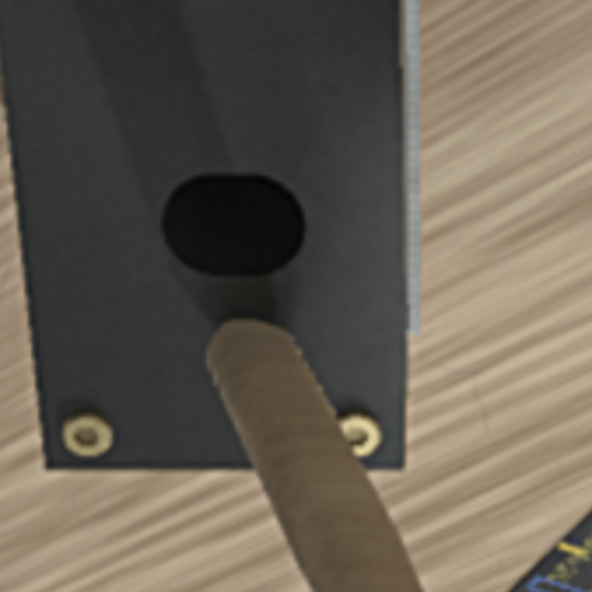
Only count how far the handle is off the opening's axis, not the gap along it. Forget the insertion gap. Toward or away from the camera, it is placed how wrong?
Too far away from the camera
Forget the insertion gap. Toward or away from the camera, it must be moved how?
Toward the camera
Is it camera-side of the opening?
No.
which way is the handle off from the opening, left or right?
right
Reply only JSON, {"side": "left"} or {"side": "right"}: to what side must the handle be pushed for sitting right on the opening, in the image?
{"side": "left"}
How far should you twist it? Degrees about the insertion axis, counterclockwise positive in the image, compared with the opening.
+15
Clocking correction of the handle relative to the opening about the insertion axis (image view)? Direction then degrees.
CCW 15 deg
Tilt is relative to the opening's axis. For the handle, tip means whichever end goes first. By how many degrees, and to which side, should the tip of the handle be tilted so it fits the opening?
18° to the right
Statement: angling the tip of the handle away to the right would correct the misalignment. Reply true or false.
true
